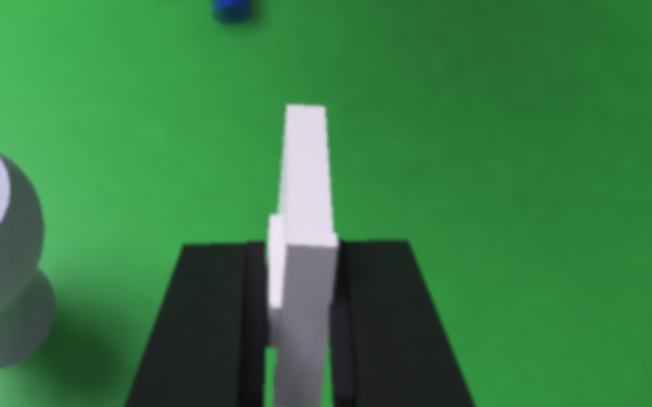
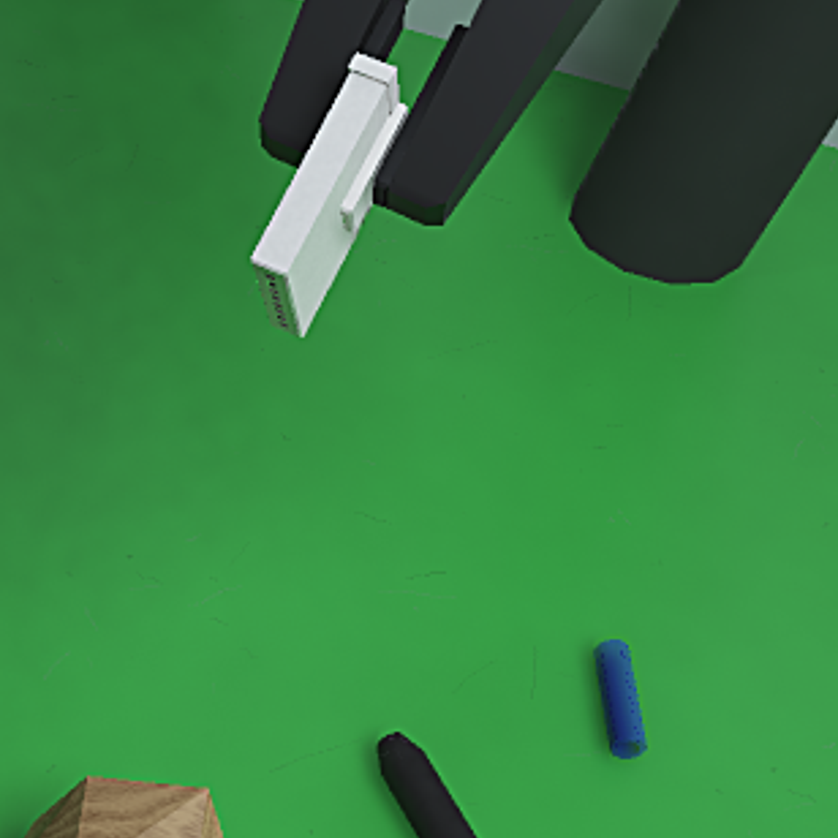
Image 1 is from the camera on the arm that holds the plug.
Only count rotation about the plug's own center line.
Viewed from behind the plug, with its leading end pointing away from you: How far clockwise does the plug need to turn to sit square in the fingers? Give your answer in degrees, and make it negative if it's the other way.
-5
